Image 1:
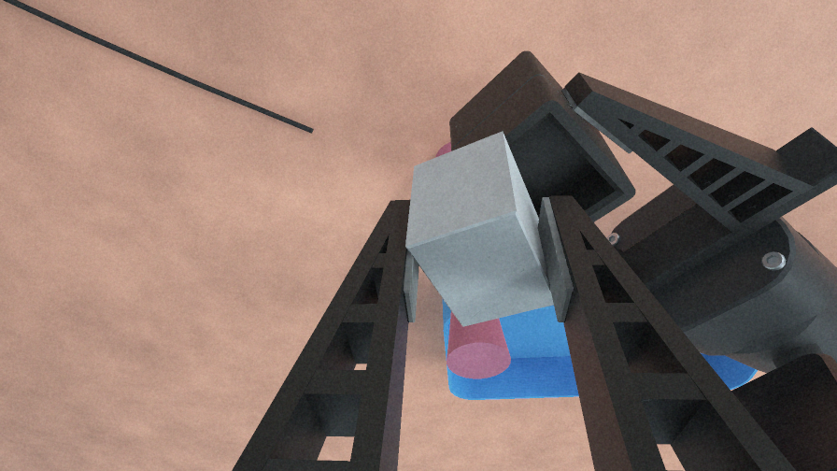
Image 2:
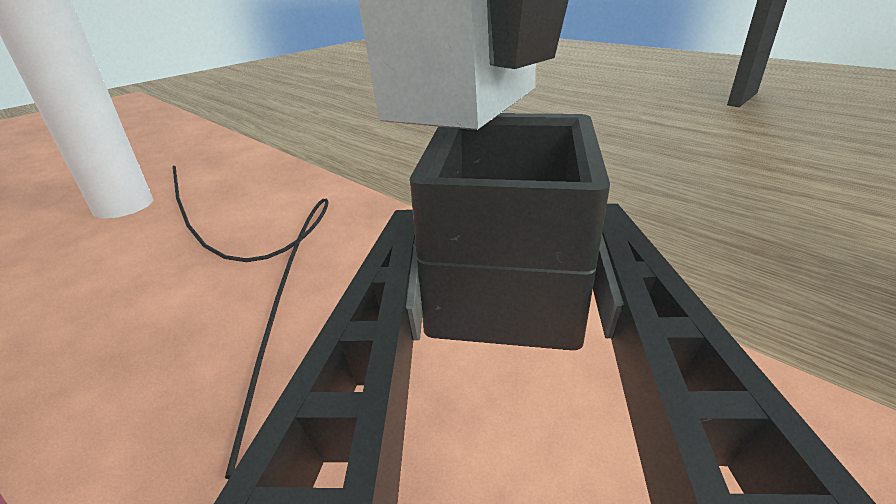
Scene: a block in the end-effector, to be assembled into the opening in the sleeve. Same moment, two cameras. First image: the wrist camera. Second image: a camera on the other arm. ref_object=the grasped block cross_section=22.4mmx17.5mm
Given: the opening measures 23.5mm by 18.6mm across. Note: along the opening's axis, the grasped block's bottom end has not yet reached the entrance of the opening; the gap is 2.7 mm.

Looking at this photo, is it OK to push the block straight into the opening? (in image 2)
Not yet. Tilt the block's back end 2.9 deg to the right, pivoting on its leading end. Turn it 20.2 deg anticlockwise, as seen from its back end. Shift the block 8.0 mm to the right and 11.1 mm nearer to the camera. Then guide it straight in.

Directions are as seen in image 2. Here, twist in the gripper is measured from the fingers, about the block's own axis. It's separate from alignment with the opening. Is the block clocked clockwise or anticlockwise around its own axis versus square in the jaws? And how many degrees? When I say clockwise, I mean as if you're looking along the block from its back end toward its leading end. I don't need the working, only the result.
Anticlockwise, 22.4 deg

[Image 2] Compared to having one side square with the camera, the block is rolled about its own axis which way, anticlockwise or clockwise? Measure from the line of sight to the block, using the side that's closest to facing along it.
Clockwise

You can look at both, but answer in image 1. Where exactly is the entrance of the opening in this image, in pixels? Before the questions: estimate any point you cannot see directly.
(545, 187)

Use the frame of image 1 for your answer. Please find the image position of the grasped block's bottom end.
(479, 192)

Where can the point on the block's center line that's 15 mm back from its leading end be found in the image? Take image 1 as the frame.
(483, 245)

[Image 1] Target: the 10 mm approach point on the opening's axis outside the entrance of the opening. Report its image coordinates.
(556, 218)

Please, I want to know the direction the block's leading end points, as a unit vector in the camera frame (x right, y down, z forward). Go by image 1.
[0.05, -0.68, 0.73]

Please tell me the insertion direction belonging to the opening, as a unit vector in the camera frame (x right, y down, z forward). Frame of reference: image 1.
[0.02, -0.65, 0.76]

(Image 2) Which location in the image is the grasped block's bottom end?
(461, 104)

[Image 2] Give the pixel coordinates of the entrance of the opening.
(511, 143)

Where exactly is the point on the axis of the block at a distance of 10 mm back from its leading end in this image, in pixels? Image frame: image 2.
(456, 39)

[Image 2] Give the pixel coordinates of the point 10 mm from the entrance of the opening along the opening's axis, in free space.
(514, 72)

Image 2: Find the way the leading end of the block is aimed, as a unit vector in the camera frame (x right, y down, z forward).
[0.09, 0.84, 0.54]

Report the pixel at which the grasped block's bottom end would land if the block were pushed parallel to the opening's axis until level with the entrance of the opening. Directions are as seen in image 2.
(461, 120)

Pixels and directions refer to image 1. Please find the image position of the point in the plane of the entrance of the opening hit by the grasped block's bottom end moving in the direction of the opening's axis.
(478, 185)
